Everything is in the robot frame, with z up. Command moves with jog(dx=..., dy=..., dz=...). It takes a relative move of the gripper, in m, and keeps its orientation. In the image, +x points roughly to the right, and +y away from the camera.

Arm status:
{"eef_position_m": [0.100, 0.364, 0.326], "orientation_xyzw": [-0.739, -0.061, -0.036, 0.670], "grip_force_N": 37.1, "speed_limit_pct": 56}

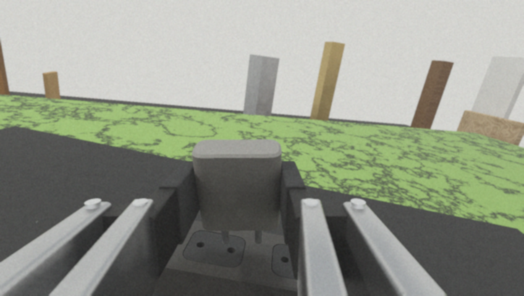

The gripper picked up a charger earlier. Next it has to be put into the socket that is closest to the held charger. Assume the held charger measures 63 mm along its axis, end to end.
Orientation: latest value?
[-0.739, -0.061, -0.036, 0.670]
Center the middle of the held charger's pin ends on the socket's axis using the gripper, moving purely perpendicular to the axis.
jog(dx=-0.016, dy=0.004, dz=0.000)
